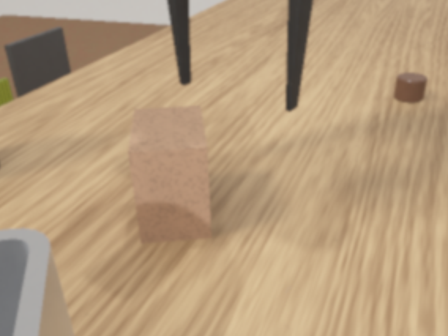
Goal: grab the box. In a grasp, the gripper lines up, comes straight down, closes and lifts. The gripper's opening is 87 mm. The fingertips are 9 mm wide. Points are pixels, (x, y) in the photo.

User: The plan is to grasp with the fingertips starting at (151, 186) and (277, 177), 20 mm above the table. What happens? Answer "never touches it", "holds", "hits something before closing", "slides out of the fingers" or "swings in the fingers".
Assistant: hits something before closing
